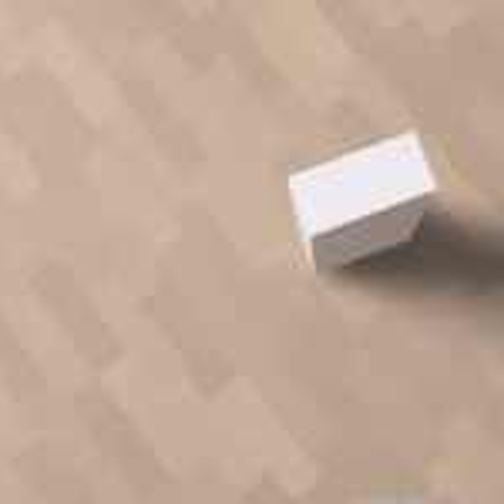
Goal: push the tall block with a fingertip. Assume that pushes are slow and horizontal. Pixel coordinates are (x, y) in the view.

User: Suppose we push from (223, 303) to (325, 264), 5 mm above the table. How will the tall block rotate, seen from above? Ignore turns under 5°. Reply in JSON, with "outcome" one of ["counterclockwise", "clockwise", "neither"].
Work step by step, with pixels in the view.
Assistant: In the view, it goes mostly right.
The center of mass is at (357, 213). Projected to the push's height, it's at (354, 233).
The push's line passes below the center of mass.
Pushing right, below the center of mass, turns it counterclockwise.
Answer: {"outcome": "counterclockwise"}
